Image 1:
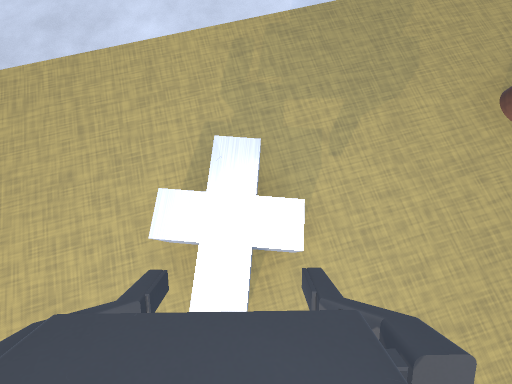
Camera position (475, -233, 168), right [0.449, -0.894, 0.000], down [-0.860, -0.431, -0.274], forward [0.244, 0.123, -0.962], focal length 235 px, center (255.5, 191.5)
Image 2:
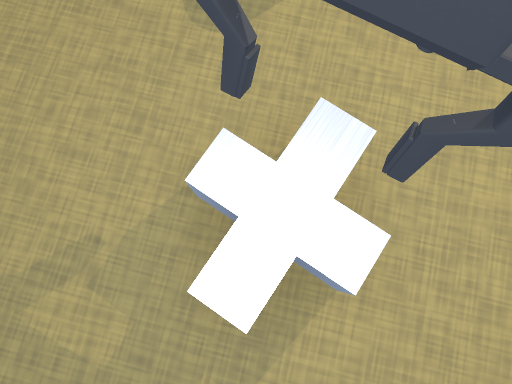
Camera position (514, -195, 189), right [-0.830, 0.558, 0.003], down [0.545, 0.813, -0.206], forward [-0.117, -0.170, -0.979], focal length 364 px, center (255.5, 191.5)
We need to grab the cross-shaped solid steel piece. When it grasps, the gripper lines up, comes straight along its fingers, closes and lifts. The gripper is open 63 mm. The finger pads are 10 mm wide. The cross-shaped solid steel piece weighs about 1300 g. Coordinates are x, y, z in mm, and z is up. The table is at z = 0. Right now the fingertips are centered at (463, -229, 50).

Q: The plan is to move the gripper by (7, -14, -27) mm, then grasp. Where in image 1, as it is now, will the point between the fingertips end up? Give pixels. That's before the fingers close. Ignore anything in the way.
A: (265, 275)

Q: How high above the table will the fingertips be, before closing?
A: 23 mm

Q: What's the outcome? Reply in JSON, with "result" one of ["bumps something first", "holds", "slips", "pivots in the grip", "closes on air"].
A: {"result": "bumps something first"}

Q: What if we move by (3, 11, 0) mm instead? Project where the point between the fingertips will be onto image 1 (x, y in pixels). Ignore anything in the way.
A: (218, 262)

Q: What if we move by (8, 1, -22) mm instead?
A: (243, 260)
